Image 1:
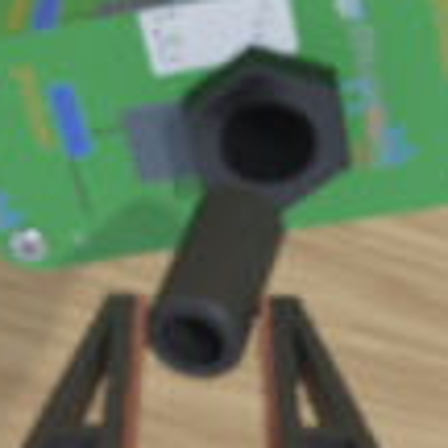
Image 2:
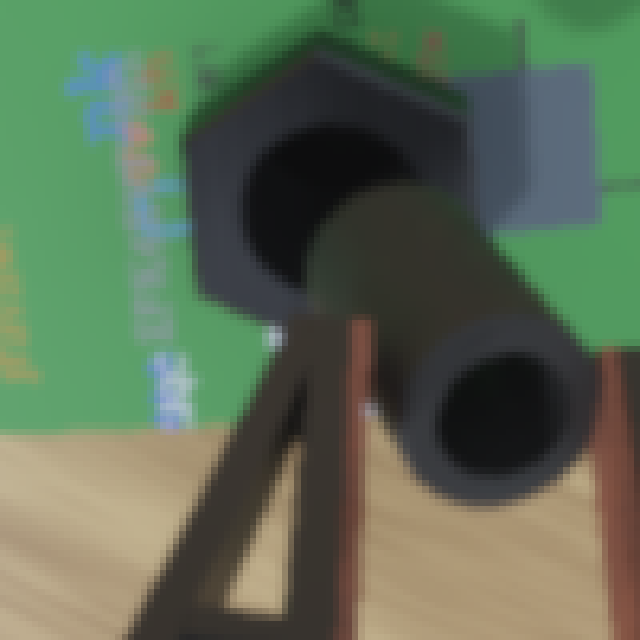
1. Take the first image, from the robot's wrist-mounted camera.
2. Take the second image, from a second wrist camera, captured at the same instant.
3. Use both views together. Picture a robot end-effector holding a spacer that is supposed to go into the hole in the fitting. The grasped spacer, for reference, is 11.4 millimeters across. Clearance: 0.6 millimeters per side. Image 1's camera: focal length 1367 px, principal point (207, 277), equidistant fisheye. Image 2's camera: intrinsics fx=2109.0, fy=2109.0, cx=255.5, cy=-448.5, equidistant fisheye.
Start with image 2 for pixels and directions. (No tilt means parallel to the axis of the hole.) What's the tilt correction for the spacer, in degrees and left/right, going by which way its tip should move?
14° right
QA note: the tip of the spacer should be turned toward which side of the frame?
Right
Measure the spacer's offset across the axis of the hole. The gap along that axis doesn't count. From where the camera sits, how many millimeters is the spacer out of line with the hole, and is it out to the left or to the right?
4 mm, to the right
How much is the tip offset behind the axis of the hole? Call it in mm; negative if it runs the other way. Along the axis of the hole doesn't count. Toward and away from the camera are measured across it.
-1
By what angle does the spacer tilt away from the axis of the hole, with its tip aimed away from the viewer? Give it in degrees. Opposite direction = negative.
-2
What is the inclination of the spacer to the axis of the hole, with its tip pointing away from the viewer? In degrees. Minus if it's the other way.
-2
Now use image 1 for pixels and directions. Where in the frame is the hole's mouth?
(268, 144)
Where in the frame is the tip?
(238, 224)
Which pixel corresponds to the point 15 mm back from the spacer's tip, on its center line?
(207, 302)
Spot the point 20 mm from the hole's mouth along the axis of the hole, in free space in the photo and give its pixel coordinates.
(274, 239)
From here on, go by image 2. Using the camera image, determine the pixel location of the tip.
(396, 269)
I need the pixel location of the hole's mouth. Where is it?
(332, 210)
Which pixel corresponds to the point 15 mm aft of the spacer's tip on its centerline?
(467, 366)
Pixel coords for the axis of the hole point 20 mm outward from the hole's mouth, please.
(328, 316)
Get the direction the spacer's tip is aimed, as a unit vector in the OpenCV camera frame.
[-0.20, -0.04, 0.98]
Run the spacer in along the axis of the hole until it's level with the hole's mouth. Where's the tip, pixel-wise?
(392, 195)
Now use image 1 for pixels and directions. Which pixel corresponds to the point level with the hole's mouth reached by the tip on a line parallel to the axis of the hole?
(237, 154)
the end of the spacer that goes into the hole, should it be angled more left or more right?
left
